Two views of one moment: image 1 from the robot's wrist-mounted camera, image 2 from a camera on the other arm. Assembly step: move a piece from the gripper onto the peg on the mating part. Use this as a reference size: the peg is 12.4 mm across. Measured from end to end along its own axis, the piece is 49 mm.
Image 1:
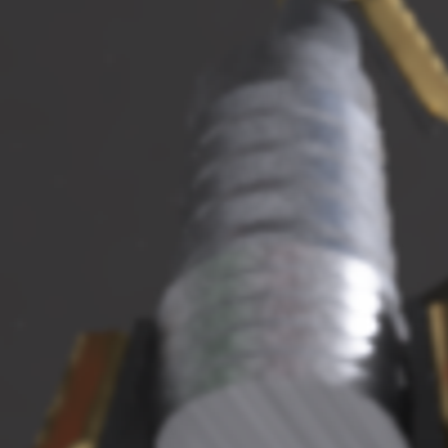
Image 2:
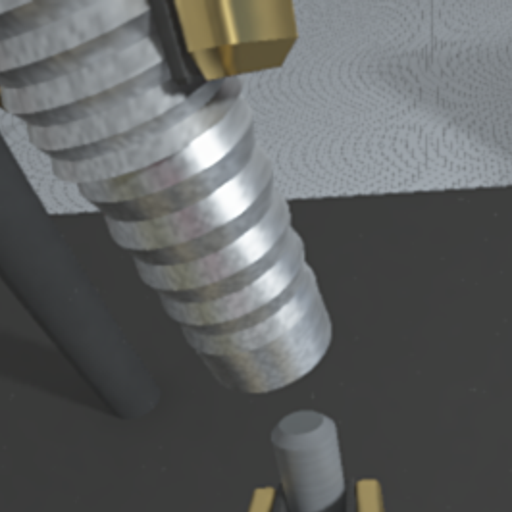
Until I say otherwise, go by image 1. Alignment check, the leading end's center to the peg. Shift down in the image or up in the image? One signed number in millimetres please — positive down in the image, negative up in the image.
0
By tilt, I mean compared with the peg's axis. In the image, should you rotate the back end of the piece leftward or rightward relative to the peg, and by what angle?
Leftward, 2.3°
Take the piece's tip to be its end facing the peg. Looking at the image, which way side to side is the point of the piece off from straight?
Left
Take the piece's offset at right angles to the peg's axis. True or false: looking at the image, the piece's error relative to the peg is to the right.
False
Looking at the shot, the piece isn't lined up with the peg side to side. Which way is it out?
Left
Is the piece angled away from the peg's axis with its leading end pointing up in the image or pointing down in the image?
Up
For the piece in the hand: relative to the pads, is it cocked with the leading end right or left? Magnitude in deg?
0.5° left
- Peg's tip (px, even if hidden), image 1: (311, 76)
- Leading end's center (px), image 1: (283, 112)
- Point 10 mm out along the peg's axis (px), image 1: (309, 97)
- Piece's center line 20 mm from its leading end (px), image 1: (283, 228)
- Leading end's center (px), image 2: (271, 345)
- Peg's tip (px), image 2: (301, 422)
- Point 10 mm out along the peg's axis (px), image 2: (292, 374)
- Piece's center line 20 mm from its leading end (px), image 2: (214, 239)
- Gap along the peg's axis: 15 mm
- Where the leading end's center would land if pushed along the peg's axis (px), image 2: (287, 420)
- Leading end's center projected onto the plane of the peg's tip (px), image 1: (288, 79)
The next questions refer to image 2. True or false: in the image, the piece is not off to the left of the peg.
False
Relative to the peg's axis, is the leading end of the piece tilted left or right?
Right
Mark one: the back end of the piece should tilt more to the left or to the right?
right
